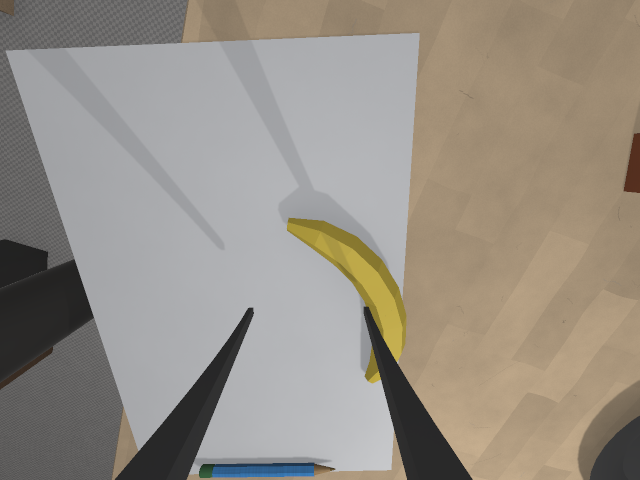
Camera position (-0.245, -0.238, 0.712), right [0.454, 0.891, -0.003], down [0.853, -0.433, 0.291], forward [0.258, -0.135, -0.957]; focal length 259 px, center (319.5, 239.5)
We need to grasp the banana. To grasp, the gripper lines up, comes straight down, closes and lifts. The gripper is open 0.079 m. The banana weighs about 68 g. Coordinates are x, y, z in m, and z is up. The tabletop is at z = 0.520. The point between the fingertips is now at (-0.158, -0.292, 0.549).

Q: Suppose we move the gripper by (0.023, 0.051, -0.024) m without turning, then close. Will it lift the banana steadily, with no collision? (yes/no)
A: yes

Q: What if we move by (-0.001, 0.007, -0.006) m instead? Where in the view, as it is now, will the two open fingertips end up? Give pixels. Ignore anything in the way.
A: (263, 301) and (371, 299)

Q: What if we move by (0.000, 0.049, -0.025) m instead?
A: (314, 268) and (415, 267)

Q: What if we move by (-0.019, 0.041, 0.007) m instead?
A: (289, 269) and (411, 267)

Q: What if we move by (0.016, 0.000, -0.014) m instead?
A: (268, 316) and (369, 315)
